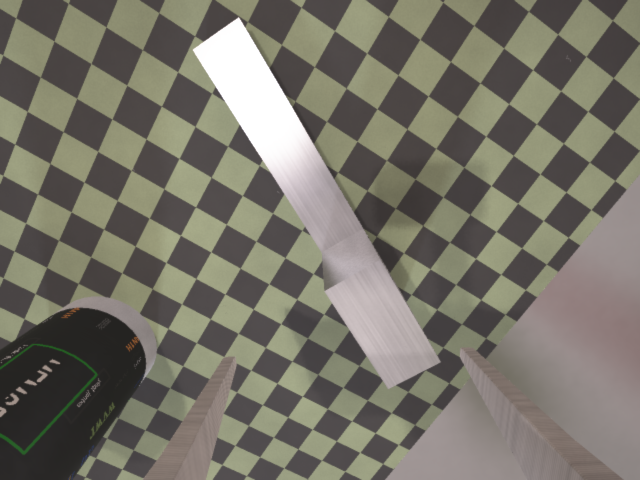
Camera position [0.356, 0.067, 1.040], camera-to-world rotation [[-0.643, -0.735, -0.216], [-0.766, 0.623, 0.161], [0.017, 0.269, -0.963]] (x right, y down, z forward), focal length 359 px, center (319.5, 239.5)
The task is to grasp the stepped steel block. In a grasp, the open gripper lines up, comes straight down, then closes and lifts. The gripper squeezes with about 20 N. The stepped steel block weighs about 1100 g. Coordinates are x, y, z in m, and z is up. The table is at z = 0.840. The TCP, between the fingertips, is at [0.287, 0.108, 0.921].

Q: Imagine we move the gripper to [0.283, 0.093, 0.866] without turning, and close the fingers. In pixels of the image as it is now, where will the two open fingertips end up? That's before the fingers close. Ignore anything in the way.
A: [284, 287] and [445, 281]

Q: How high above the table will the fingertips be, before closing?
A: 0.026 m

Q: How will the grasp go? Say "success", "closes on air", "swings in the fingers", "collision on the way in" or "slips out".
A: swings in the fingers

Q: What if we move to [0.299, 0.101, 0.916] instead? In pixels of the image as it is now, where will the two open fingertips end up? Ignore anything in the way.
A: [231, 322] and [452, 314]

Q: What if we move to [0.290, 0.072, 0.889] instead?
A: [306, 268] and [495, 260]
